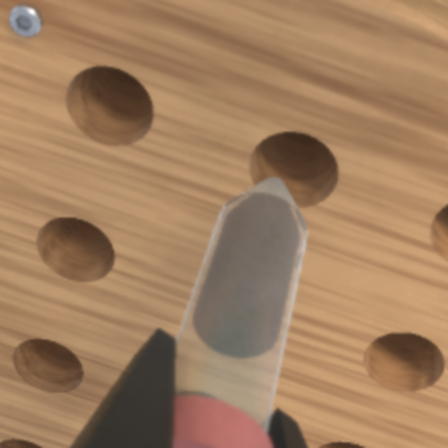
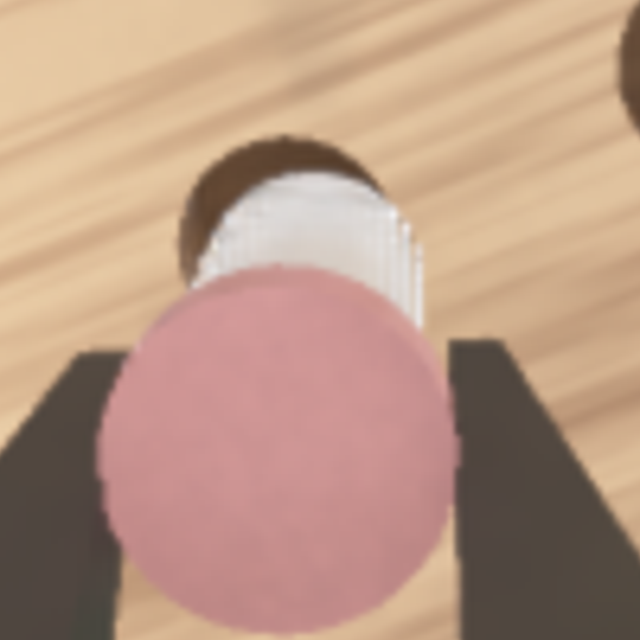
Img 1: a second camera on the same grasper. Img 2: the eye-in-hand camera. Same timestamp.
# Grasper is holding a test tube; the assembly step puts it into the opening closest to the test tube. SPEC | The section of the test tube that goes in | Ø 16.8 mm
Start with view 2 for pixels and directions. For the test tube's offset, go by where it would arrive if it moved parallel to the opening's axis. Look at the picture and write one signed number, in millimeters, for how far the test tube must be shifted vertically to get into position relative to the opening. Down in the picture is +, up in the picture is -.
+0.7 mm
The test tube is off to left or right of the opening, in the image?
Right
